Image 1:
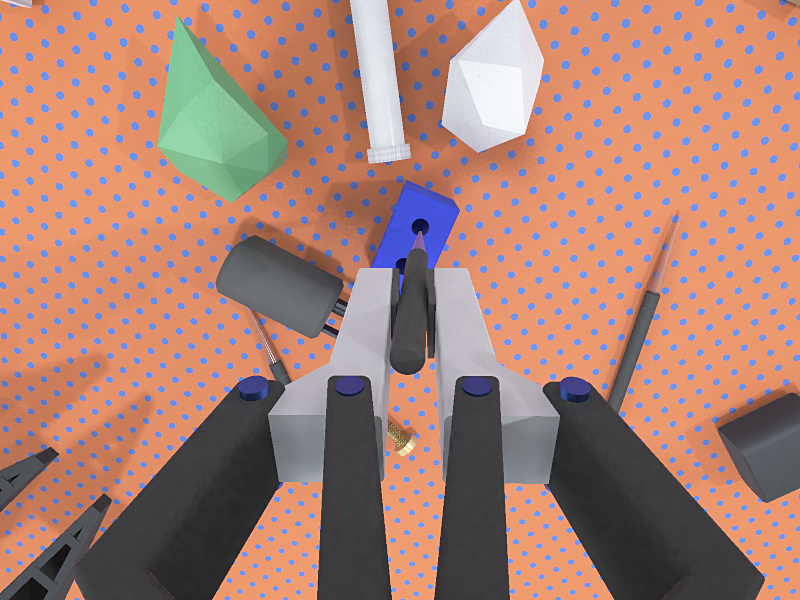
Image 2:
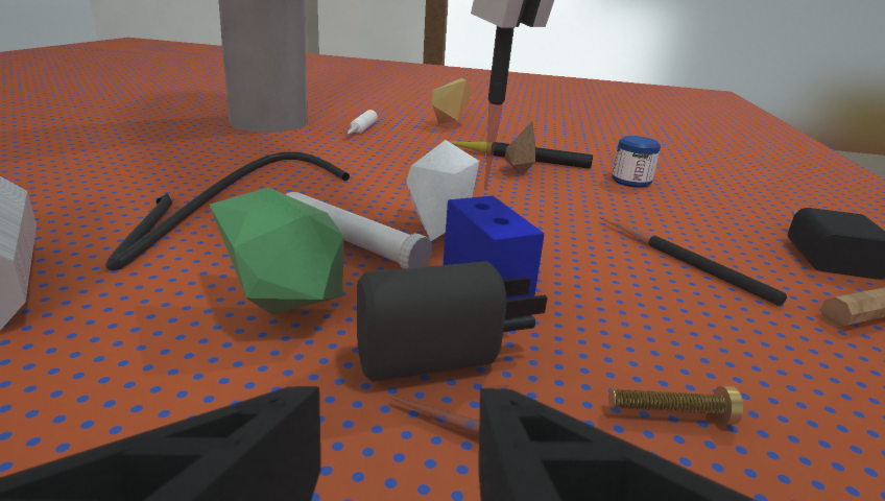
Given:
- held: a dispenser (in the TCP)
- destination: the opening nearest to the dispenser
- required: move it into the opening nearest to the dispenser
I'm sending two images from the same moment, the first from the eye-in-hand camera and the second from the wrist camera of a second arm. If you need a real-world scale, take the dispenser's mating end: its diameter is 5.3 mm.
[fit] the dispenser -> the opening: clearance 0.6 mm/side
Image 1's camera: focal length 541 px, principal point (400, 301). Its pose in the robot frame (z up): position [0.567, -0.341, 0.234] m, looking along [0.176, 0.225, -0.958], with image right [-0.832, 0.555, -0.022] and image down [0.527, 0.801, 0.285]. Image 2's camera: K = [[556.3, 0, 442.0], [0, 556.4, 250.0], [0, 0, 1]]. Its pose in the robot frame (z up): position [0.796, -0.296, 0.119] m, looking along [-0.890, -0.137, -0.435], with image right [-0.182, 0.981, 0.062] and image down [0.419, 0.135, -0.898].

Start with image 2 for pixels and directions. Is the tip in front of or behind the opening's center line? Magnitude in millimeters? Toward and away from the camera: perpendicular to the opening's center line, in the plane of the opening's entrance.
0.4 mm in front

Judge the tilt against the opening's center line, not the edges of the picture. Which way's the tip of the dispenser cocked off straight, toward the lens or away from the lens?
Away

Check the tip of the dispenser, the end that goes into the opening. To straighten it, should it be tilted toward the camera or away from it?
Toward the camera

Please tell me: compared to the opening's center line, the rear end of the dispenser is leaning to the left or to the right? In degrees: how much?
1 deg right
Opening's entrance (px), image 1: (420, 227)
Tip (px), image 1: (420, 232)
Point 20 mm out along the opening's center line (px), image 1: (421, 236)
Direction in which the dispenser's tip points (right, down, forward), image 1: [0.06, -0.33, 0.94]
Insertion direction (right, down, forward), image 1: [0.02, -0.28, 0.96]
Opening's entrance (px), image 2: (482, 206)
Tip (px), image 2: (485, 189)
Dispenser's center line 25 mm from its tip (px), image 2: (492, 128)
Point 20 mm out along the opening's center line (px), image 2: (487, 159)
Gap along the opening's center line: 7.9 mm
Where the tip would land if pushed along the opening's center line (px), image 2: (483, 207)
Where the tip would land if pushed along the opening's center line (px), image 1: (419, 228)

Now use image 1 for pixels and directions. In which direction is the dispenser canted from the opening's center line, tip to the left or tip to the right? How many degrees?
2 deg right

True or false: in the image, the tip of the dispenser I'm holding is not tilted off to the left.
True
